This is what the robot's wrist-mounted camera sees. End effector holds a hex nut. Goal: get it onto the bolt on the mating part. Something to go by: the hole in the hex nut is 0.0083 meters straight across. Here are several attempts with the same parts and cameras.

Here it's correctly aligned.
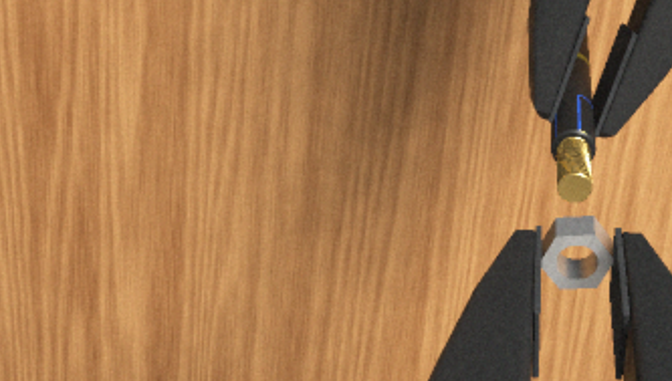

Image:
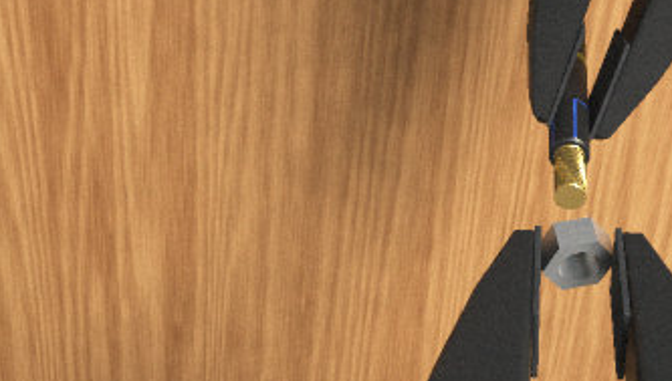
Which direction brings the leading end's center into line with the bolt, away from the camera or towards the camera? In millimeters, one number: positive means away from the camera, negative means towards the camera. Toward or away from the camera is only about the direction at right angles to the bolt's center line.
12.8
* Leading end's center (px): [572, 240]
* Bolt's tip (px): [570, 197]
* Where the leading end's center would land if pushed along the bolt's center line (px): [571, 152]
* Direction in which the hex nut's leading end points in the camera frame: [-0.18, -0.77, 0.62]
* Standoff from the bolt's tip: 30.5 mm

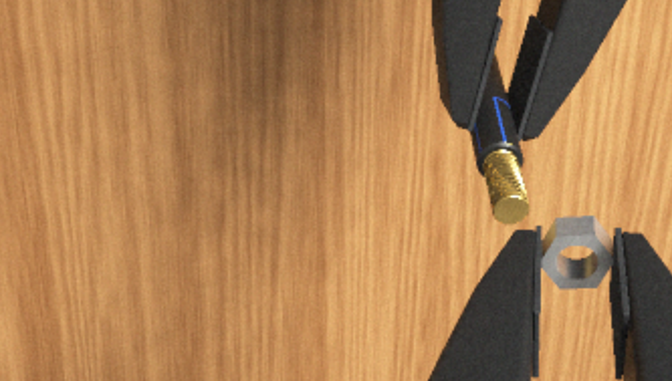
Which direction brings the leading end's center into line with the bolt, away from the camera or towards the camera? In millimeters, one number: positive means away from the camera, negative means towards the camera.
-2.6
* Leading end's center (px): [576, 242]
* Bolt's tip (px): [511, 211]
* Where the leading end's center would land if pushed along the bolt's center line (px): [565, 206]
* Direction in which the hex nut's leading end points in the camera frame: [0.02, -0.62, 0.78]
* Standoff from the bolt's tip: 11.4 mm

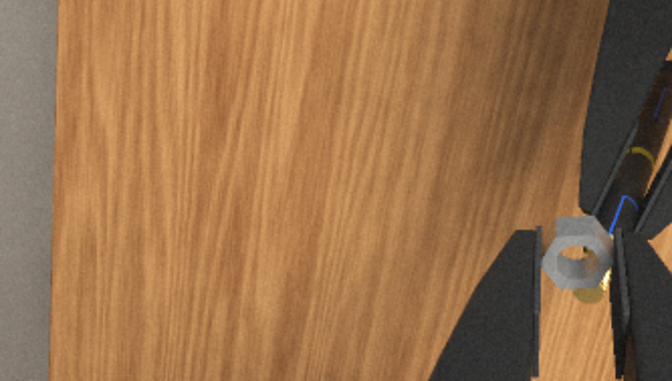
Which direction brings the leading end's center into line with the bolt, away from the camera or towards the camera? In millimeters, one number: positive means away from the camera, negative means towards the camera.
24.6
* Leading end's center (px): [576, 242]
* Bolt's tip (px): [587, 291]
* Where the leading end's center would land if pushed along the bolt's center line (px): [594, 199]
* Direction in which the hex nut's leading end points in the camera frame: [0.02, -0.62, 0.78]
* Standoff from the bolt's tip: 16.6 mm

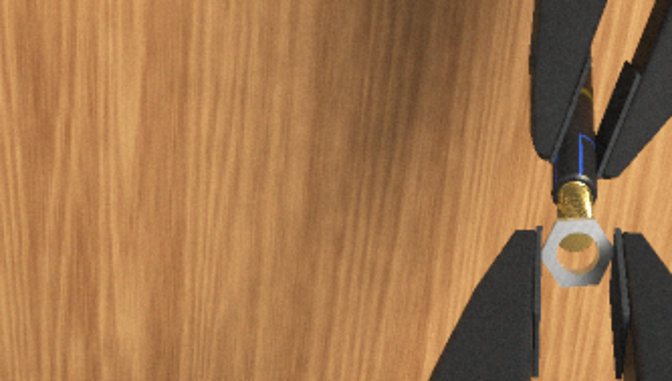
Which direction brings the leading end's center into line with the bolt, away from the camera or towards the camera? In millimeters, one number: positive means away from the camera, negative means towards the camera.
3.1
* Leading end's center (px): [575, 249]
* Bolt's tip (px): [574, 238]
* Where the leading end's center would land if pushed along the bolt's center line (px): [575, 226]
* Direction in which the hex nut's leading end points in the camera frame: [-0.01, -0.17, 0.98]
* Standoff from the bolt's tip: 8.1 mm

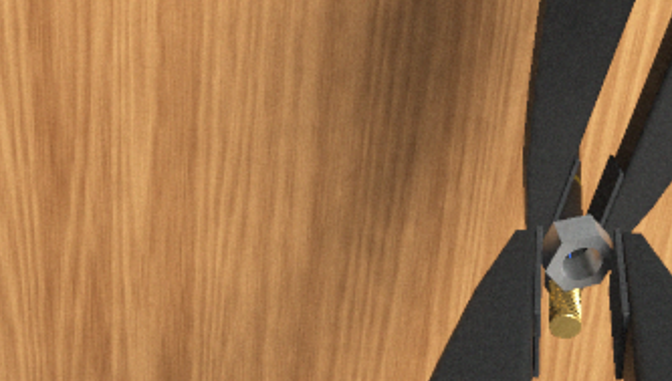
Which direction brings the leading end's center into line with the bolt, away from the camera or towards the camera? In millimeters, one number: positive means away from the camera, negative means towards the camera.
33.4
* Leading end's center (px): [572, 241]
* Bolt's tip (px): [565, 327]
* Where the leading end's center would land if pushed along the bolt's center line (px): [571, 208]
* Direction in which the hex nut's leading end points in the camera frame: [-0.23, -0.67, 0.70]
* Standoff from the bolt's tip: 11.8 mm

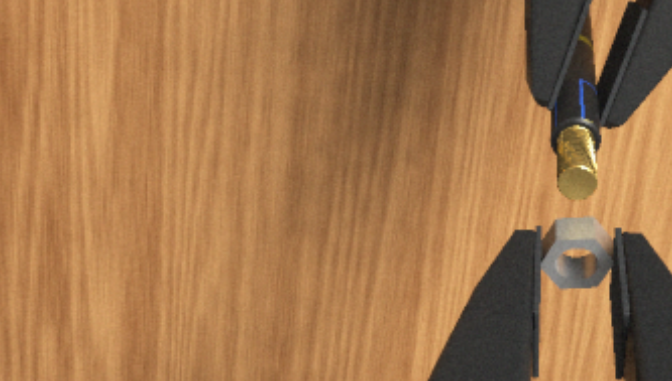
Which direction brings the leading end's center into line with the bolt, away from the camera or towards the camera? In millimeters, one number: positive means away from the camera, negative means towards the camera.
-12.8
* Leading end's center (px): [576, 241]
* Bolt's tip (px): [577, 184]
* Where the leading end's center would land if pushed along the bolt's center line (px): [576, 239]
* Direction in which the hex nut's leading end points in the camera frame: [0.02, -0.69, 0.72]
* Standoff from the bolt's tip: 0.8 mm

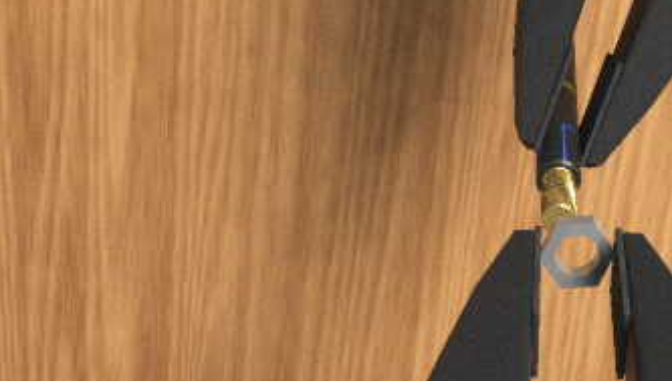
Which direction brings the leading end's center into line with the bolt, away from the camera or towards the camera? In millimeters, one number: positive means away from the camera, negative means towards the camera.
1.7
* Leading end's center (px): [576, 247]
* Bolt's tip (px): [558, 220]
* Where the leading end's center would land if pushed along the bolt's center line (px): [575, 213]
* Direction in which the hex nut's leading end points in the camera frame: [0.01, -0.30, 0.95]
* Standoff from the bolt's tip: 12.8 mm
